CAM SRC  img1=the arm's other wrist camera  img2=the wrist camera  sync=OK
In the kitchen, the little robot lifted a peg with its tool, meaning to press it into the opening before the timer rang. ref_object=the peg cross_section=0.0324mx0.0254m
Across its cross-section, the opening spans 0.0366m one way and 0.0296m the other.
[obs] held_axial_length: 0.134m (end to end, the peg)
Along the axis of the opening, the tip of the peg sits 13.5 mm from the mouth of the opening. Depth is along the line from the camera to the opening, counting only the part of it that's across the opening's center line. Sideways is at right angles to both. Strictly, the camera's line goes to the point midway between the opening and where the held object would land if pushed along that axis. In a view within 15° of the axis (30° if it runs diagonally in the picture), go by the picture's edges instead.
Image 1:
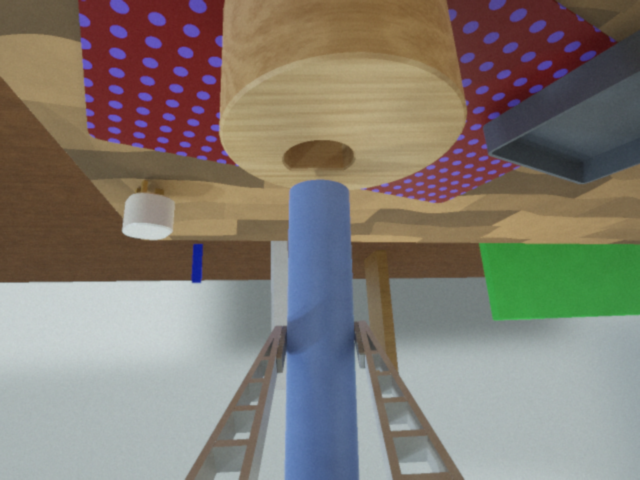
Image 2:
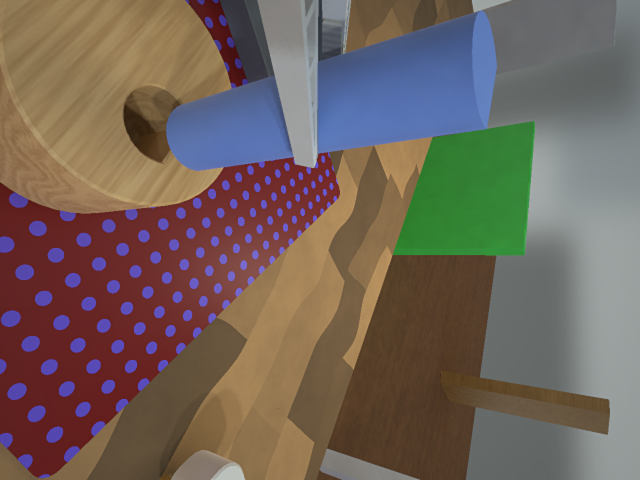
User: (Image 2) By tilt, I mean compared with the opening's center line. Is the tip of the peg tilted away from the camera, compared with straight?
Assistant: Yes
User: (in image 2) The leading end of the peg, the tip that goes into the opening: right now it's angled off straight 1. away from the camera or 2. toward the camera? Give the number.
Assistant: 1
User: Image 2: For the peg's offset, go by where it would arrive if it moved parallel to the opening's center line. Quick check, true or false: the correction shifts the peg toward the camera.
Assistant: True
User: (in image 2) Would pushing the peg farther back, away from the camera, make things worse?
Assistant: Yes
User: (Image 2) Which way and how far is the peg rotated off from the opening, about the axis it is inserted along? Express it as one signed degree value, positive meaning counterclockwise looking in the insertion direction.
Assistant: +5.7°
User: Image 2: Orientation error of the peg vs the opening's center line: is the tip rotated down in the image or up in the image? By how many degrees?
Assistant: Up, 0.7°
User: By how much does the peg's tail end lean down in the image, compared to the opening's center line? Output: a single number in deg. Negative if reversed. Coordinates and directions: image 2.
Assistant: 0.7
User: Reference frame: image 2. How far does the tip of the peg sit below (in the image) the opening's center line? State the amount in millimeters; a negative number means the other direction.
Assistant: 10.3
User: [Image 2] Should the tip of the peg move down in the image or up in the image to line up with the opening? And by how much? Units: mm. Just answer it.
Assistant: Up, 10.3 mm
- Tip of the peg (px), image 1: x=319, y=192
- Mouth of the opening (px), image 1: x=319, y=159
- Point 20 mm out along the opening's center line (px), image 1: x=320, y=195
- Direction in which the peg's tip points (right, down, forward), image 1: [-0.01, -0.95, 0.31]
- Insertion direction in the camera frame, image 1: [-0.05, -0.95, 0.30]
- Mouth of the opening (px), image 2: x=160, y=124
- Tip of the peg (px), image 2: x=195, y=137
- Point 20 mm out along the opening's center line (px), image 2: x=187, y=116
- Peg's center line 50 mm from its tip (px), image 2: x=271, y=120
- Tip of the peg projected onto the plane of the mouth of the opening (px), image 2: x=178, y=142
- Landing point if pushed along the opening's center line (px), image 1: x=318, y=170
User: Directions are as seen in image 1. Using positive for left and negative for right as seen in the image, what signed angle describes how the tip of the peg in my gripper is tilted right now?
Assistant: -2.2°
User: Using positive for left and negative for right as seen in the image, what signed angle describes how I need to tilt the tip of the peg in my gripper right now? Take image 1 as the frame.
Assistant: 2.2°
